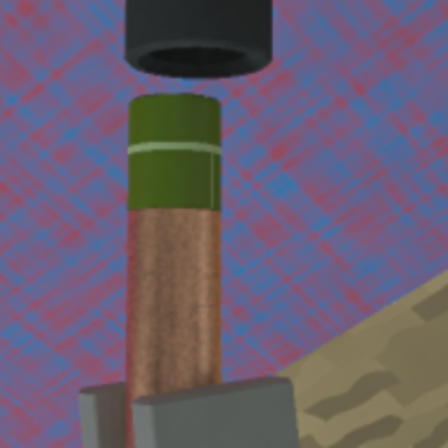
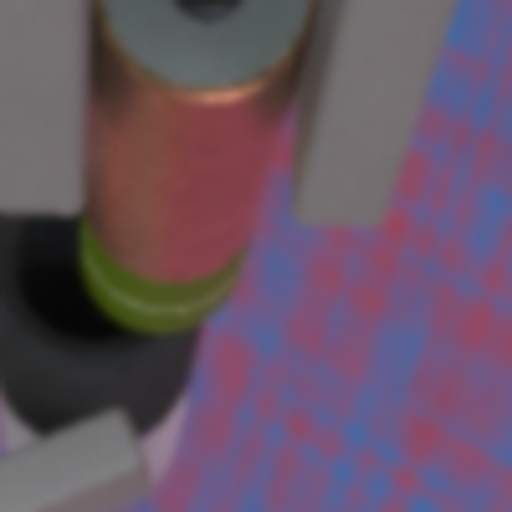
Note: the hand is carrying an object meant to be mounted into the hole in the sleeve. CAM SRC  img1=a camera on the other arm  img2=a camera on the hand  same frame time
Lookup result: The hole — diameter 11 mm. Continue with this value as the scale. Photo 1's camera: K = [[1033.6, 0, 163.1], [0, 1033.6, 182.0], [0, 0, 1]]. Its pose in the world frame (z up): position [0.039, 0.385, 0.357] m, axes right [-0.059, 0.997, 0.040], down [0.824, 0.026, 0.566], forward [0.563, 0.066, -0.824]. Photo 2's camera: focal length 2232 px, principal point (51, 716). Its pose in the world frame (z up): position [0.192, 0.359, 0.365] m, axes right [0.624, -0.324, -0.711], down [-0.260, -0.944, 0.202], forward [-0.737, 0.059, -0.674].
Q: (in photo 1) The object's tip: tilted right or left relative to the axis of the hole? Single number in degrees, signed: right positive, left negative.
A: -0.5
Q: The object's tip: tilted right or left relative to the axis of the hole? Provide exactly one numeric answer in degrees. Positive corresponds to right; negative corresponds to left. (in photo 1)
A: -0.5
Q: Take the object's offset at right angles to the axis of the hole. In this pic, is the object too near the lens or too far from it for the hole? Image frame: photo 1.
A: Too far
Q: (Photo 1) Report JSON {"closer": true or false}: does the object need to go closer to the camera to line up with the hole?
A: {"closer": true}
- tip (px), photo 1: (175, 100)
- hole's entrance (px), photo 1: (198, 62)
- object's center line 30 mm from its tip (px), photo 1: (173, 370)
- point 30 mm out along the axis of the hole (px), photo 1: (194, 339)
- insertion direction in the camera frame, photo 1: [0.02, -0.99, 0.13]
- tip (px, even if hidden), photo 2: (162, 254)
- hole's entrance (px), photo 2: (94, 257)
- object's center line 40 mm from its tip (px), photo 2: (201, 19)
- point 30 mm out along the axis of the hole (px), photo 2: (97, 109)
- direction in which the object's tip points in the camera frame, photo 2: [0.00, 0.07, 1.00]
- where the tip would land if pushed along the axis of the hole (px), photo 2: (160, 268)
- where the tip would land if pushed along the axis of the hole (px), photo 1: (175, 70)
